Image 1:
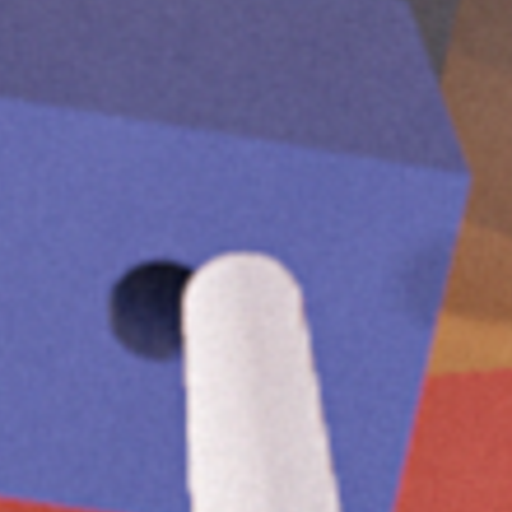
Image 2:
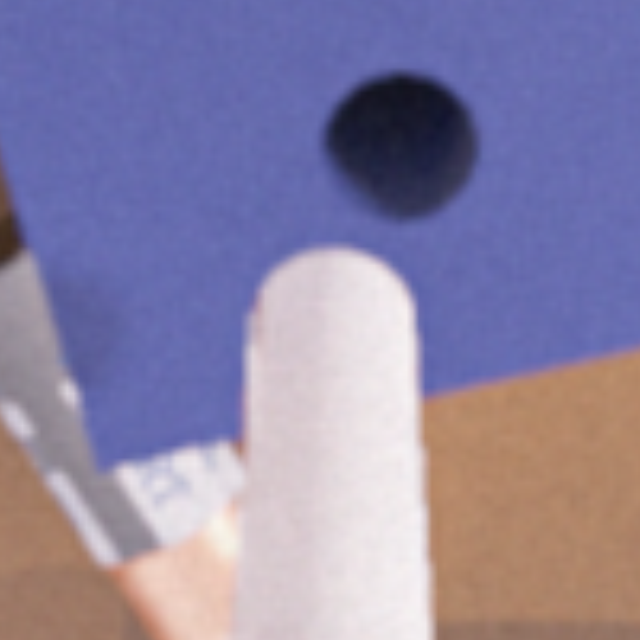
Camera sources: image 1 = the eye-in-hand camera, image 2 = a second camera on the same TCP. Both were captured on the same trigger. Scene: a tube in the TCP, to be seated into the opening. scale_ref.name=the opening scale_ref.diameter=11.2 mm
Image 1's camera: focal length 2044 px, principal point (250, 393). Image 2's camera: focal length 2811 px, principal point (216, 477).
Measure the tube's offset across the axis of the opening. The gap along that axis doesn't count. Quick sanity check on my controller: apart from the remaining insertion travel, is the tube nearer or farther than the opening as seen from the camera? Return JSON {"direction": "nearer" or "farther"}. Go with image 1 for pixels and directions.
{"direction": "nearer"}

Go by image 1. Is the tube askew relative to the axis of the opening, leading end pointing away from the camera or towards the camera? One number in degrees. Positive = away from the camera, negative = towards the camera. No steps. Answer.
0.0
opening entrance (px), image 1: (161, 311)
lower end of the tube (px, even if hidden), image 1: (242, 304)
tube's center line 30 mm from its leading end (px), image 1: (258, 442)
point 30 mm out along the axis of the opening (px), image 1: (154, 440)
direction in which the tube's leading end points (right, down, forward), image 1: [-0.05, -0.41, 0.91]
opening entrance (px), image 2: (400, 147)
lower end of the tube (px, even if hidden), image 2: (331, 320)
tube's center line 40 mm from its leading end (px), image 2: (328, 594)
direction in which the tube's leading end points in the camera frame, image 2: [0.04, -0.43, 0.90]
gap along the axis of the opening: 12.0 mm
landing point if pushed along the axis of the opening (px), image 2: (328, 258)
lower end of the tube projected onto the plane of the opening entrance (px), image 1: (241, 259)
